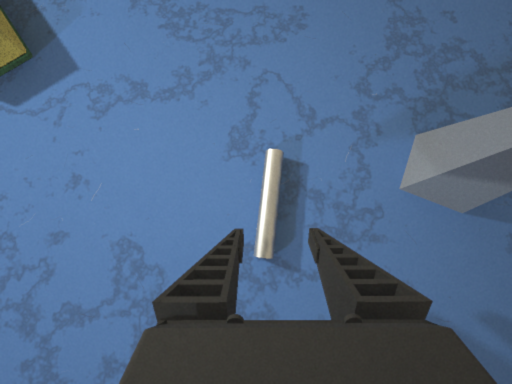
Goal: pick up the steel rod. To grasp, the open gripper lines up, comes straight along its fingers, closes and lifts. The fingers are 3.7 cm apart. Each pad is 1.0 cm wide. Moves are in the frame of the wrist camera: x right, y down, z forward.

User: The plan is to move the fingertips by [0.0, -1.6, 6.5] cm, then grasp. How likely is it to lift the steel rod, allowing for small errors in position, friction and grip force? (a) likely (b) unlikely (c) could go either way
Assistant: c

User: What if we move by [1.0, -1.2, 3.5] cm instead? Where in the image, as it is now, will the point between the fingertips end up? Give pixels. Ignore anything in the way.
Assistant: [285, 210]

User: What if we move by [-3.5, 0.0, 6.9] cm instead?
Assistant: [229, 220]

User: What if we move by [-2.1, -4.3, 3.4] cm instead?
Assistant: [243, 167]

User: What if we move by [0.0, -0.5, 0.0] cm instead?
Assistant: [276, 226]

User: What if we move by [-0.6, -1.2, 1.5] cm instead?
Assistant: [264, 211]

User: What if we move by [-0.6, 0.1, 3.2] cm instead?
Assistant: [263, 228]

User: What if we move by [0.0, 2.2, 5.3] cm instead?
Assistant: [270, 249]

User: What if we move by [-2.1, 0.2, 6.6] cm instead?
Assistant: [244, 223]
